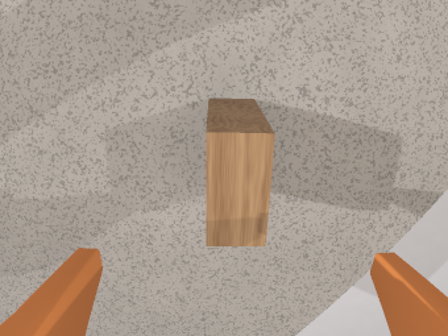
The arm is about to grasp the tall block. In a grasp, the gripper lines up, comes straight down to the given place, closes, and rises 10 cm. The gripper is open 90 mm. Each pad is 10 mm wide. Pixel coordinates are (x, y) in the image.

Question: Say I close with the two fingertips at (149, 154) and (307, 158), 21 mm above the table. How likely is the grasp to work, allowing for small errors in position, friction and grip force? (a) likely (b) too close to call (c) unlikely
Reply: a
